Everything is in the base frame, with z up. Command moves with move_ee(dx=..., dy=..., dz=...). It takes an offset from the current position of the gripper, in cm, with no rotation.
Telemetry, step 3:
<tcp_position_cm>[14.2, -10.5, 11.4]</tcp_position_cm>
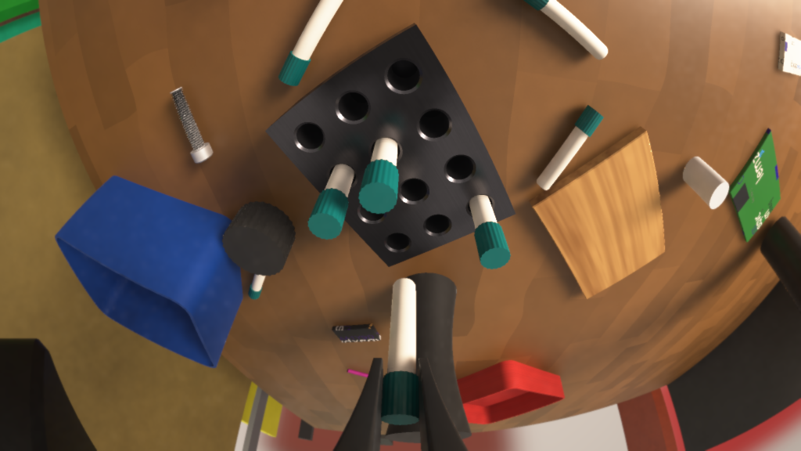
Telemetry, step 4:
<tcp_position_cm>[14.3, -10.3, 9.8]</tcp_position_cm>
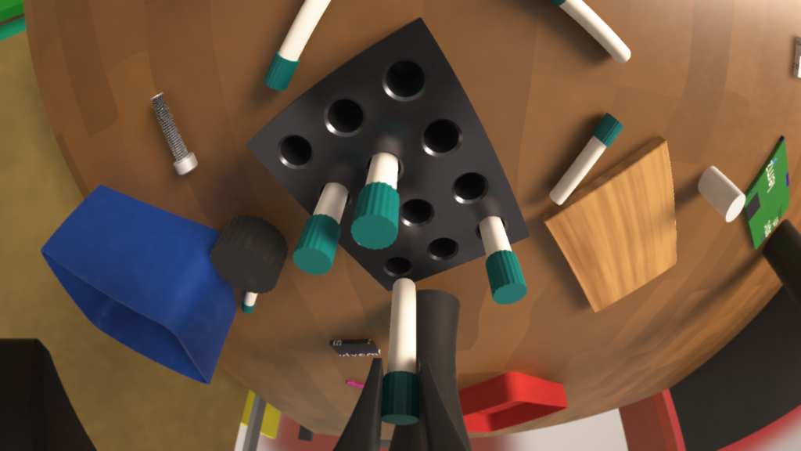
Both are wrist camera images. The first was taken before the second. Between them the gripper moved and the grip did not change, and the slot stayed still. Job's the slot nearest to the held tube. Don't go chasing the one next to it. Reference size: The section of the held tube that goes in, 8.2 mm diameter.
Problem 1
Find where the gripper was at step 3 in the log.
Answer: [14.2, -10.5, 11.4]
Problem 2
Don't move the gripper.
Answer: move_ee(dx=0.0, dy=0.0, dz=0.0)
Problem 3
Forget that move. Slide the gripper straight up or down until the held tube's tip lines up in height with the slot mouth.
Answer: move_ee(dx=0.0, dy=0.0, dz=-0.9)
